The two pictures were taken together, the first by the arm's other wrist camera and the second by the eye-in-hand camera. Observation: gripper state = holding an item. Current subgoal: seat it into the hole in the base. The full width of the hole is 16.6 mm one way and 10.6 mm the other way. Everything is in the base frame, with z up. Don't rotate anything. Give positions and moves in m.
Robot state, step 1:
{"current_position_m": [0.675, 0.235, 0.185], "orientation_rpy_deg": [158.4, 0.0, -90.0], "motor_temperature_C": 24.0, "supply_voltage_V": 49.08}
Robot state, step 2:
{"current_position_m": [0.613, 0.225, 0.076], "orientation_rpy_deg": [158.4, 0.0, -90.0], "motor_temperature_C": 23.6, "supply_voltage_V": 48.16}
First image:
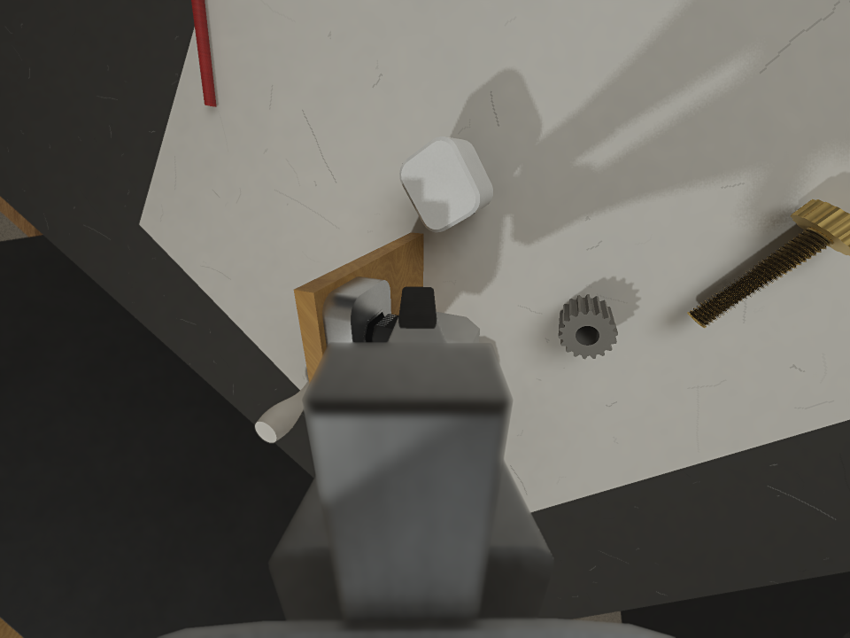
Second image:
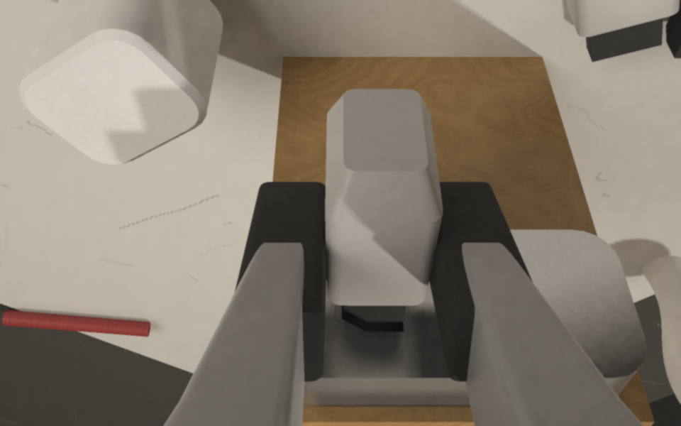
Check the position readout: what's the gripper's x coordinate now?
0.613
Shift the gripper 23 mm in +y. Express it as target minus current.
[0.000, 0.023, 0.000]
